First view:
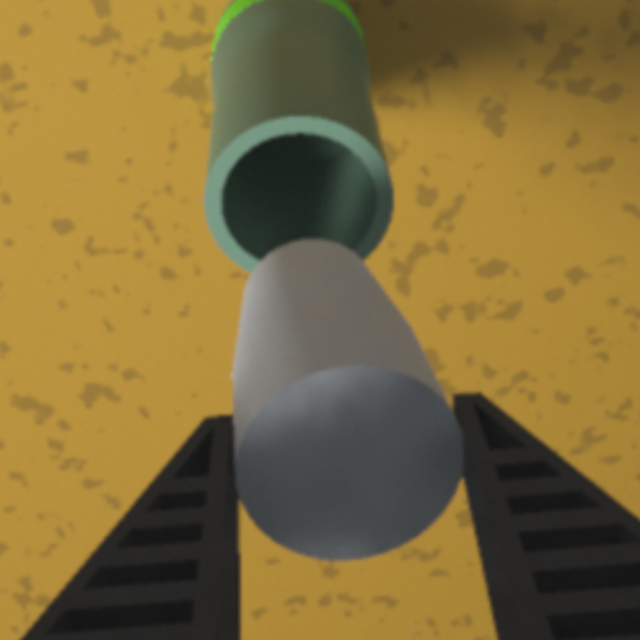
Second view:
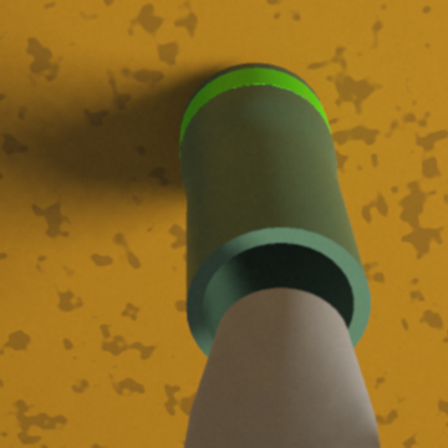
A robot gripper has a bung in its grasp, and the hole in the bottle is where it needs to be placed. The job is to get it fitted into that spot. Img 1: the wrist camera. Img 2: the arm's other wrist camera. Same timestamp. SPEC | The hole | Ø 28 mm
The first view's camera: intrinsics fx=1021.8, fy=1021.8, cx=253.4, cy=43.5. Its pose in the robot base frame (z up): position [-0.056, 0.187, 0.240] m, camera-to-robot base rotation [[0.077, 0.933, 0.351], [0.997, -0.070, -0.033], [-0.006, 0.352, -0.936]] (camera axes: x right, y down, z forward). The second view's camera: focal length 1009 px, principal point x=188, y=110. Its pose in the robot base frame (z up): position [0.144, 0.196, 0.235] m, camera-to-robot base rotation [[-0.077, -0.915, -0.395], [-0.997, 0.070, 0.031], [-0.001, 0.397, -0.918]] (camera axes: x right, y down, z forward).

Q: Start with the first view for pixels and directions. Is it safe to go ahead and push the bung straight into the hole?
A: No. Swing the bung's back end 5° left and 4° away from the camera, pivoting on its leading end. Move the bung 0.6 mm left and 6.9 mm toward the camera. Then push it straight in.
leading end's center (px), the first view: x=309, y=299
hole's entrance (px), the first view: x=298, y=203
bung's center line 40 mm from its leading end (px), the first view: x=350, y=465
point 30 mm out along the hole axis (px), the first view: x=305, y=301
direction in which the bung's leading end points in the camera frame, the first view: [-0.08, -0.29, 0.96]
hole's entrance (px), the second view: x=278, y=308
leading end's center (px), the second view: x=282, y=341
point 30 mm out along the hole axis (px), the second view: x=293, y=418
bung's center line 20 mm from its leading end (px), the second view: x=281, y=431
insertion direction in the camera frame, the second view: [0.00, -0.40, 0.92]
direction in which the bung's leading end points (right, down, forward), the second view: [0.08, -0.46, 0.89]
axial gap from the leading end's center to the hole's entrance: 19.4 mm
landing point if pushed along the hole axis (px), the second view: x=273, y=276
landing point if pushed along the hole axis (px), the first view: x=304, y=236
